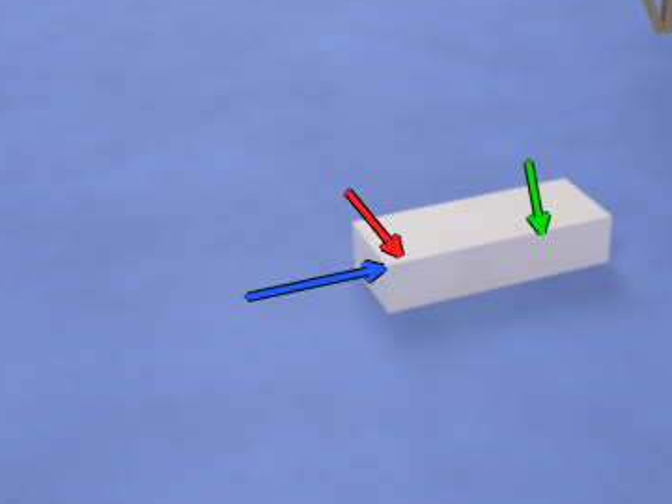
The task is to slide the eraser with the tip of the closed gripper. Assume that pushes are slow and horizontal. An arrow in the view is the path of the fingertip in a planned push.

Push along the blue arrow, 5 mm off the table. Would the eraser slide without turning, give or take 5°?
Yes
